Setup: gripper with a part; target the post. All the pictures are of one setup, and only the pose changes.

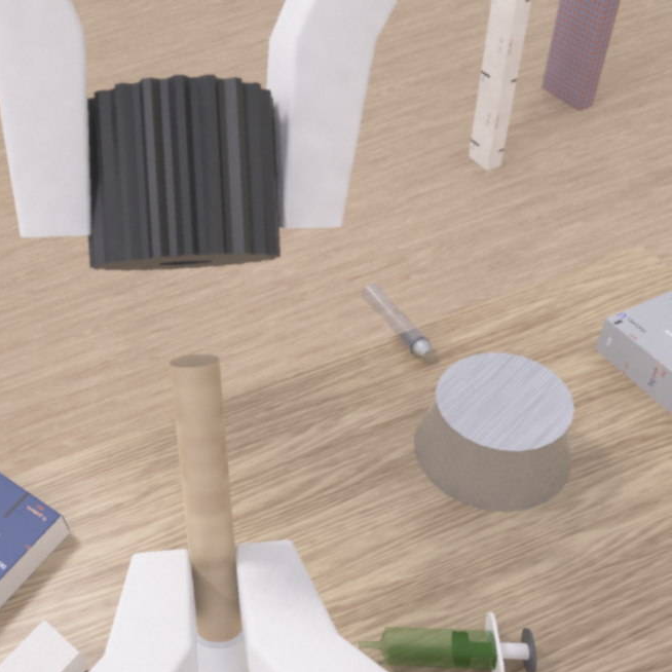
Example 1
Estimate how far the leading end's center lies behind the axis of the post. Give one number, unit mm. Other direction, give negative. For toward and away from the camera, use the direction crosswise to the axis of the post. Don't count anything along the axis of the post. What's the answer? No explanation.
0
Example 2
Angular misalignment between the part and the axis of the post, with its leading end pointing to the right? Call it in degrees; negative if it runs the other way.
-2
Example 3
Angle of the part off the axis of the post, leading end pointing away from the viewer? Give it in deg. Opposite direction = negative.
-11
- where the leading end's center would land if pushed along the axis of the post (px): (194, 360)

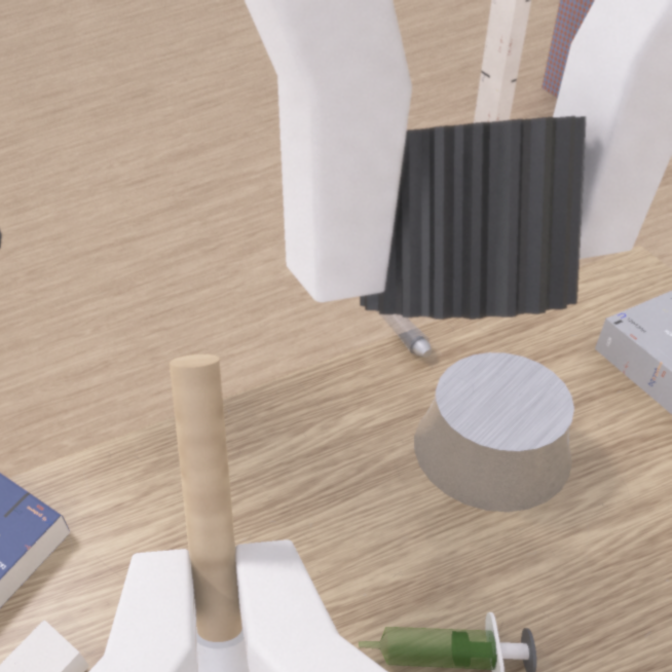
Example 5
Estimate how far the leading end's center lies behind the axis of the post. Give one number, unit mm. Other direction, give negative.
-2
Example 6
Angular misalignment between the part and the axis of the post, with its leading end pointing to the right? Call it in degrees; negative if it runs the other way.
-1
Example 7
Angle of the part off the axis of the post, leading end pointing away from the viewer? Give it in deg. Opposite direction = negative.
-2
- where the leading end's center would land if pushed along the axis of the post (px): (463, 350)

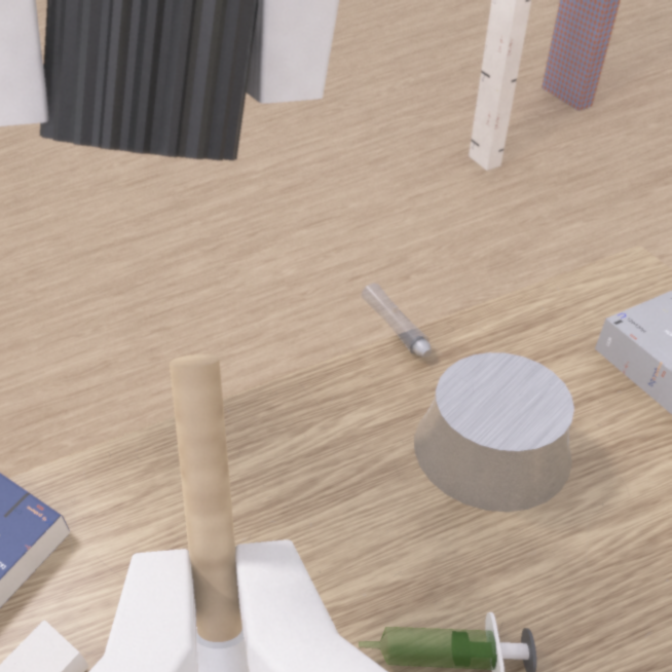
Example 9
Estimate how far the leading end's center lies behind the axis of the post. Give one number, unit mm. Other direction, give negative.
0
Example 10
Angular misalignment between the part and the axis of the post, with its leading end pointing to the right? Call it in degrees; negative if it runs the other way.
-12
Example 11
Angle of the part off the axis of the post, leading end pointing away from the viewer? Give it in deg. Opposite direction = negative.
5
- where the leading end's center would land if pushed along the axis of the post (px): (162, 363)

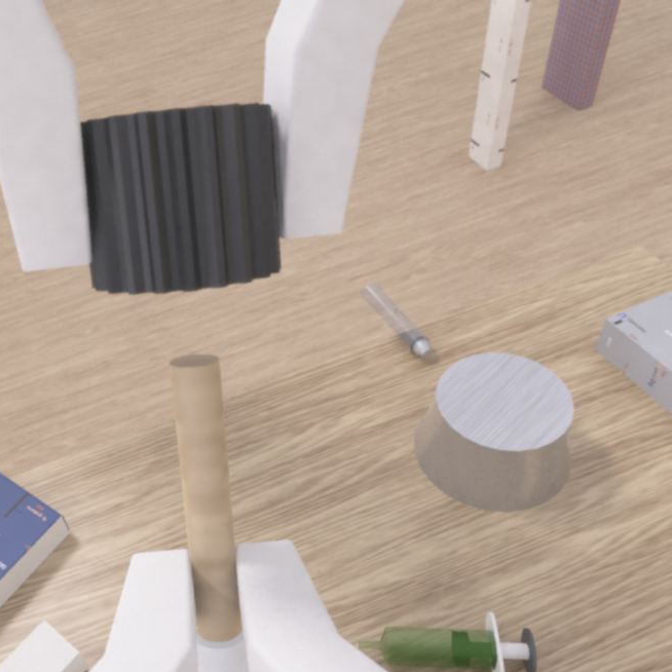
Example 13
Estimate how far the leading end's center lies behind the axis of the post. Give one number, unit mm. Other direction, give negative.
0
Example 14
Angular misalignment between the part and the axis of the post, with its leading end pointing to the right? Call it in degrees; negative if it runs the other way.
0
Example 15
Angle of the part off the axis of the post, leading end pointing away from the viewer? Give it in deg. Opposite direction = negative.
0
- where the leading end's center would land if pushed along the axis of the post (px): (194, 360)

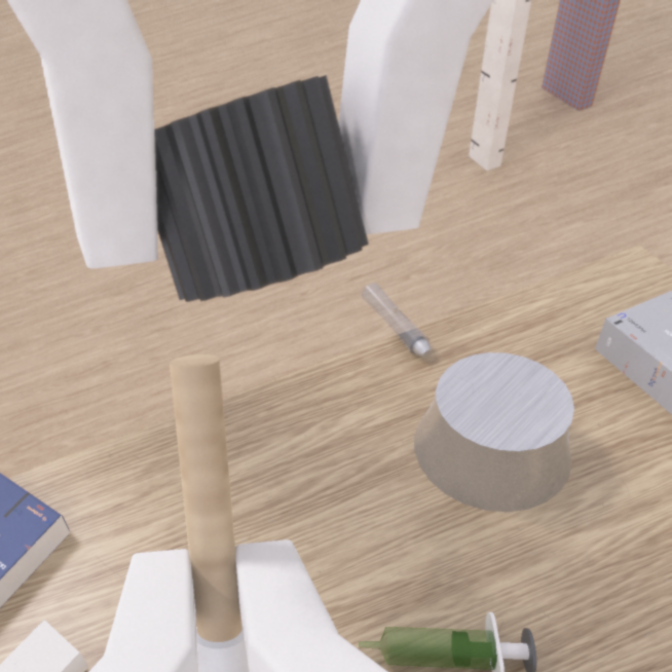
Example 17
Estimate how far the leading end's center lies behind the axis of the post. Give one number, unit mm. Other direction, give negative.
-2
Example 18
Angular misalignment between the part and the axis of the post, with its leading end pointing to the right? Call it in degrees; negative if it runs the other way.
12
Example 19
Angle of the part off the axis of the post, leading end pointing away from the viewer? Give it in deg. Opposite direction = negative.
-1
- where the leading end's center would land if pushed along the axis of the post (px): (277, 358)

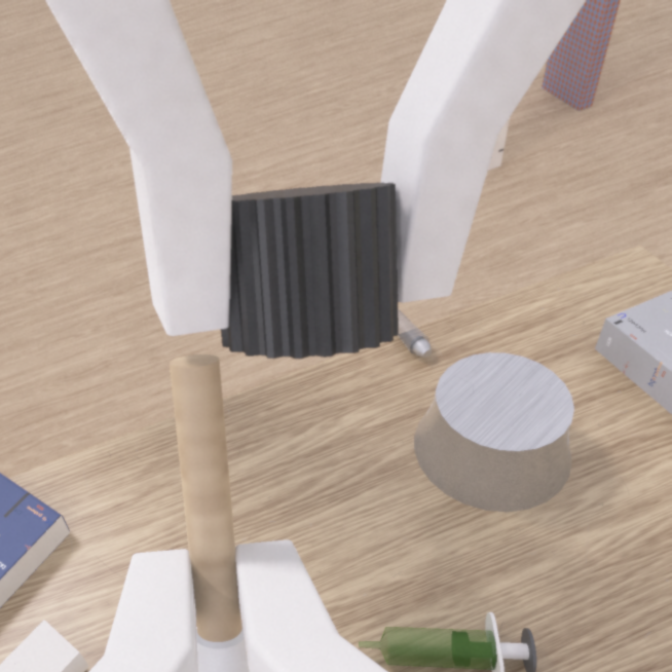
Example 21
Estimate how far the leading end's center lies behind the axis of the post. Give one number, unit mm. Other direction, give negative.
7
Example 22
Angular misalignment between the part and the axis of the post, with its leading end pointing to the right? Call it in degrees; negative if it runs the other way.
0
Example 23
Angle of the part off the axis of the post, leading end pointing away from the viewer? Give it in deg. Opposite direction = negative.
0
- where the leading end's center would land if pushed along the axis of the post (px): (308, 339)

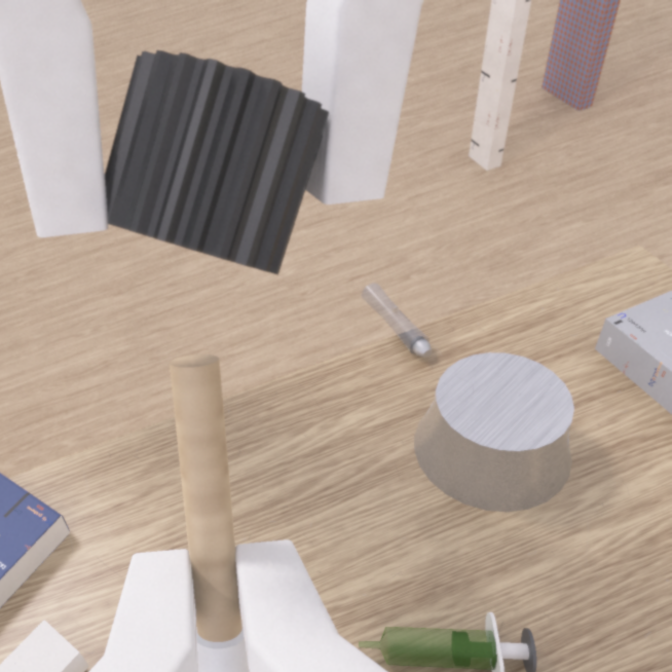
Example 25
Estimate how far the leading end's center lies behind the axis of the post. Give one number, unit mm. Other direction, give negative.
-1
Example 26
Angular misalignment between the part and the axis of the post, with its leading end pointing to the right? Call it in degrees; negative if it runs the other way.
-22
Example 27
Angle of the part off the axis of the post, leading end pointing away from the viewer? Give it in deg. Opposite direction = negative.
-5
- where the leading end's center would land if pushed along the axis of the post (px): (196, 362)

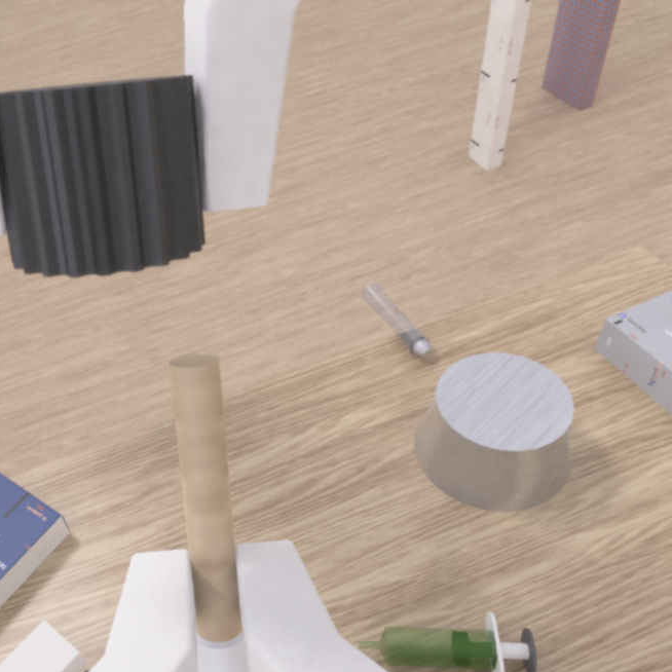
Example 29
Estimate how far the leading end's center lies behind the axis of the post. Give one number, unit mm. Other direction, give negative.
-1
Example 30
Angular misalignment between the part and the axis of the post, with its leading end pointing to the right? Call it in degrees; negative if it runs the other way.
0
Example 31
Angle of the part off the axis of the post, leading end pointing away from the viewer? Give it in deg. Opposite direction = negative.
7
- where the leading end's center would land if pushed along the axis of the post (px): (123, 369)
